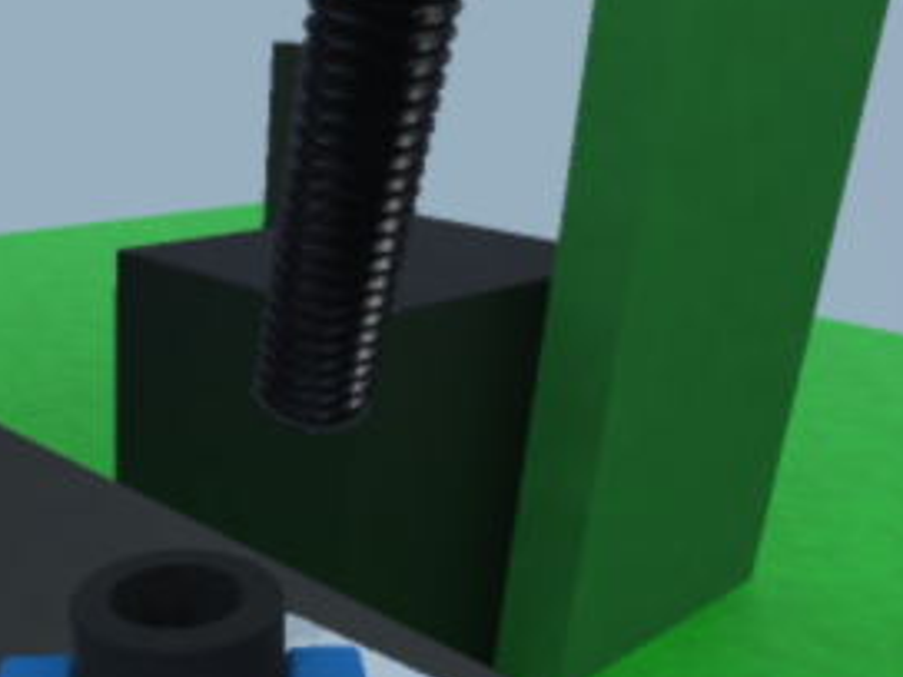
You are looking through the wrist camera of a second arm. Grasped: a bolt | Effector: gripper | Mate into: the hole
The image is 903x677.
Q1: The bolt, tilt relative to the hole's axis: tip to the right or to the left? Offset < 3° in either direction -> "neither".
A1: left
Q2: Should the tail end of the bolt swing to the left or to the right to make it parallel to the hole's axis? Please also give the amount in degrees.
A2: 7° left
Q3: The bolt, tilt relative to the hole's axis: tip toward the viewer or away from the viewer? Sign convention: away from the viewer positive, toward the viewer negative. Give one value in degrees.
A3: 20
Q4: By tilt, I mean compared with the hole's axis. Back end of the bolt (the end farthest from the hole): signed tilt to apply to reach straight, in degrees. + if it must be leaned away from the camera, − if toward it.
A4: 20°
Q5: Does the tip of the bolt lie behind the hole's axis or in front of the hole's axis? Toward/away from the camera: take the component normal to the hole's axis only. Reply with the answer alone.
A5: behind
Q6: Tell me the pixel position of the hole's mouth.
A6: [176, 594]
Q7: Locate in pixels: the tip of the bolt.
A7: [311, 397]
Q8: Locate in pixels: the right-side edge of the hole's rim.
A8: [245, 593]
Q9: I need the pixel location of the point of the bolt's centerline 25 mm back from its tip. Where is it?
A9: [342, 231]
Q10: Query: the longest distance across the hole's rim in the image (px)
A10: 137
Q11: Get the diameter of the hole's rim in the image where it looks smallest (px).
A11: 65
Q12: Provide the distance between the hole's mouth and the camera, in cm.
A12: 15.1 cm
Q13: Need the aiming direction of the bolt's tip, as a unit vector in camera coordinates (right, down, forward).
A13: [-0.08, 0.72, 0.69]
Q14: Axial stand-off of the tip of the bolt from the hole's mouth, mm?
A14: 20.6 mm
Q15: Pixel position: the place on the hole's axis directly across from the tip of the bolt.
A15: [169, 443]
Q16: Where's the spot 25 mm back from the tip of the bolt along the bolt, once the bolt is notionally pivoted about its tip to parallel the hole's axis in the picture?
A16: [311, 205]
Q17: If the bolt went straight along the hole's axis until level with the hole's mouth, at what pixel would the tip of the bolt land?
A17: [311, 538]
